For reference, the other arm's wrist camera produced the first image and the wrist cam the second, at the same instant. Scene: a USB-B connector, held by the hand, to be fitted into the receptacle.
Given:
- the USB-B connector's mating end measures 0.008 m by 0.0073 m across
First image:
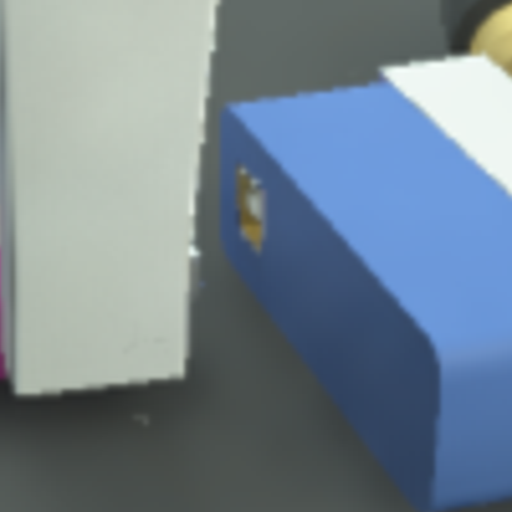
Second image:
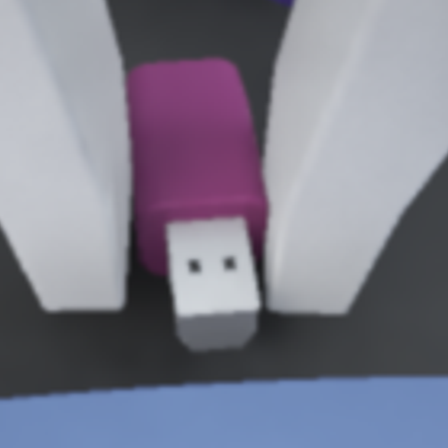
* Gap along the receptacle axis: 11.5 mm
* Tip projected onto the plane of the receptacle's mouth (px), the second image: (228, 435)
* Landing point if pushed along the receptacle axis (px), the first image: (278, 251)
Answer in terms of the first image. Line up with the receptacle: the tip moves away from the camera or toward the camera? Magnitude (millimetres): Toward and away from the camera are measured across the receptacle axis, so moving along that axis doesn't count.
Away, 8.6 mm
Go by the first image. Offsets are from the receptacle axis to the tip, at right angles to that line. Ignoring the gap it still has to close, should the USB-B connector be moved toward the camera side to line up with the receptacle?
No
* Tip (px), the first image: (190, 265)
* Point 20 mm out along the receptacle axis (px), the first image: (100, 232)
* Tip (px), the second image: (218, 331)
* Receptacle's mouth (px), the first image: (250, 209)
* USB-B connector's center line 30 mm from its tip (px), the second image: (187, 129)
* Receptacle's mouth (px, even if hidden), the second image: (335, 427)
